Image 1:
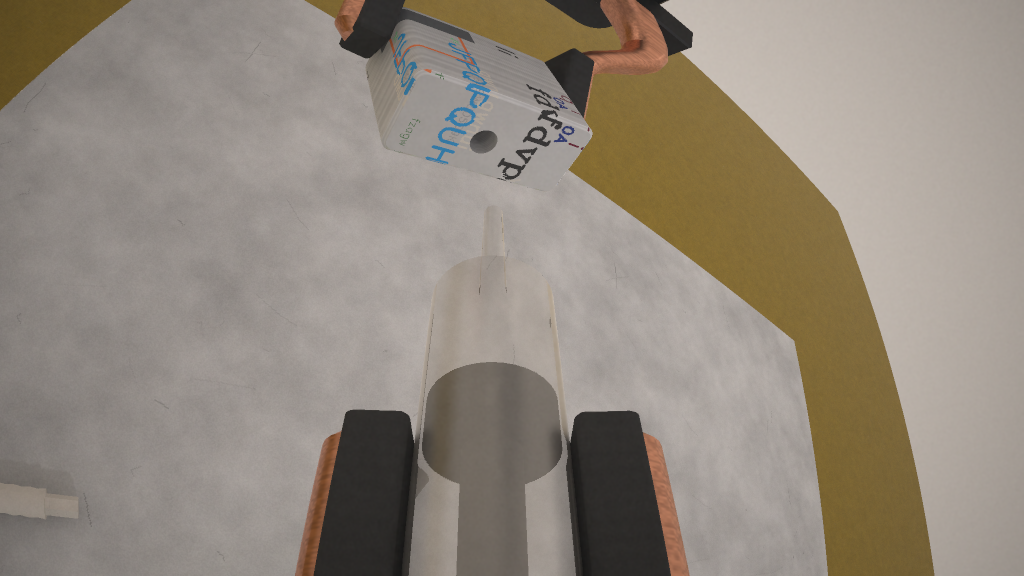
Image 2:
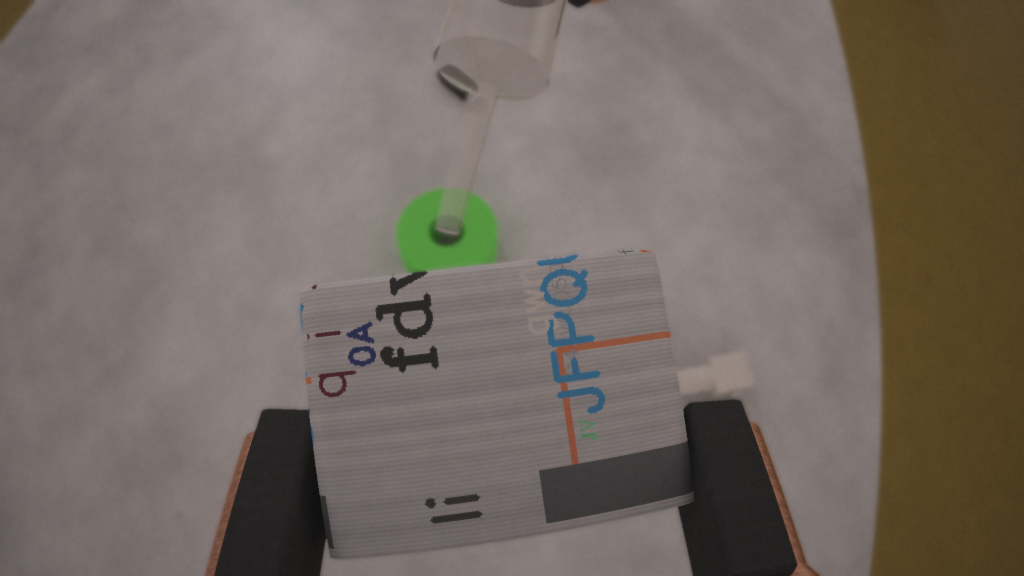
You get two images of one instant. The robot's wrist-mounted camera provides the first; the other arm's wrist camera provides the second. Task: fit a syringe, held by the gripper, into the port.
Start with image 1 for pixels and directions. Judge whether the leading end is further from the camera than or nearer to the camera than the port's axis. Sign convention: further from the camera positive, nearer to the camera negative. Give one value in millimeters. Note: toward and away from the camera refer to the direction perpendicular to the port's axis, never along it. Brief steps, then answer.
Image 1: leading end at (493, 213), port at (483, 142)
Image 2: leading end at (447, 230), port at (489, 282)
Let g be the gap along the axis, d the offset away from image 1's camera, and s the offset to the right in image 1
s ≈ -3.1 mm
In image 1 it looks 11.1 mm out along the axis: 0.64 g + 0.77 d + 0.02 s = 11.1
In image 2 it looks 6.9 mm out along the axis: 0.98 g - 0.13 d + 0.17 s = 6.9
Solving: g = 8.6 mm, d = 7.4 mm
Answer: 7.4
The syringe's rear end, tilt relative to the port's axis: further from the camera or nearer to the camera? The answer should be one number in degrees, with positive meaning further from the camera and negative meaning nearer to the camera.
-17
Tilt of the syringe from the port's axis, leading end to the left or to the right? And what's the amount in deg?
right, 11 degrees
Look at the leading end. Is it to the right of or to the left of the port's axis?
left
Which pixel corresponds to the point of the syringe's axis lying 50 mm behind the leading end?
(492, 486)
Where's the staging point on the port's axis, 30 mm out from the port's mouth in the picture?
(544, 279)
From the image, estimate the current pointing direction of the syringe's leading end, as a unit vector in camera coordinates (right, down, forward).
[-0.02, -0.62, 0.78]
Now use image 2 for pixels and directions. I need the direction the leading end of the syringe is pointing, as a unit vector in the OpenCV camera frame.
[-0.21, 0.96, -0.18]
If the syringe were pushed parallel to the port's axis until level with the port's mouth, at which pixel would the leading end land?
(456, 300)
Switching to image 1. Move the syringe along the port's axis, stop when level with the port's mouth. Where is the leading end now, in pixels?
(479, 180)
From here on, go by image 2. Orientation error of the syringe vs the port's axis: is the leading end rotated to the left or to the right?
left
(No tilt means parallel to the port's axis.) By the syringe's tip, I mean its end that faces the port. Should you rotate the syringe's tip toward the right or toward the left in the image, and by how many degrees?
Toward the right, 20°
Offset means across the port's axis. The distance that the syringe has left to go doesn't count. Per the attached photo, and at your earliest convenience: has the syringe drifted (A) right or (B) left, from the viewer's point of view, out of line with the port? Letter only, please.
B
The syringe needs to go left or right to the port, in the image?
Right
